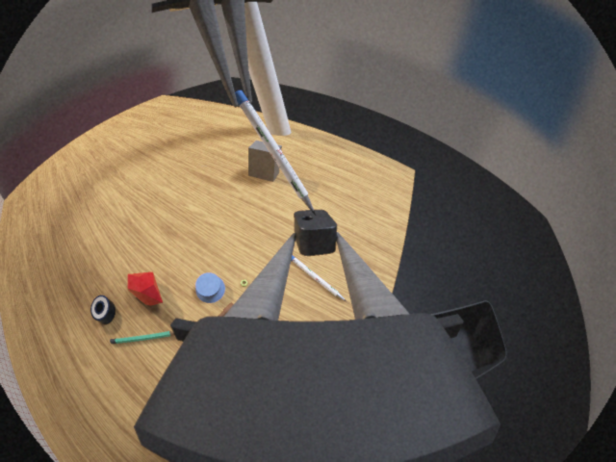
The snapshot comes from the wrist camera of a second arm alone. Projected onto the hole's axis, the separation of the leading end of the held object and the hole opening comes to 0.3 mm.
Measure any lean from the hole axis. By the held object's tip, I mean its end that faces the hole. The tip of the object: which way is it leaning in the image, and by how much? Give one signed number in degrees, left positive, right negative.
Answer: -31°
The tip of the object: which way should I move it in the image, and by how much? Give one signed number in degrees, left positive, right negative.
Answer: 31°
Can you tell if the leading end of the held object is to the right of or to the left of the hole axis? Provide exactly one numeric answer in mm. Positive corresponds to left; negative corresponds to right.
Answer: -7.2
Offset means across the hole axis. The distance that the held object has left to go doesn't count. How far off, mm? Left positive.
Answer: -7.2 mm
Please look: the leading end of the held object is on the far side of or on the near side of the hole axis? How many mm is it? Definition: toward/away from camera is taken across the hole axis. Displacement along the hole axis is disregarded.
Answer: Can't tell exactly from this view: probably between 0.0 mm and 10.0 mm to the far side. A closer look or another angle would help.
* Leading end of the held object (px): (315, 215)
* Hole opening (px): (307, 218)
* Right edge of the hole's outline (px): (312, 218)
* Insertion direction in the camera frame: [0.00, 0.91, 0.41]
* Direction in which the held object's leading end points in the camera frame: [0.52, 0.80, 0.30]
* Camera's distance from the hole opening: 17.9 cm
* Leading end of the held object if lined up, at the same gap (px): (307, 217)
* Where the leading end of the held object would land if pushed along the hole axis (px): (315, 215)
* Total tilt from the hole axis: 31°
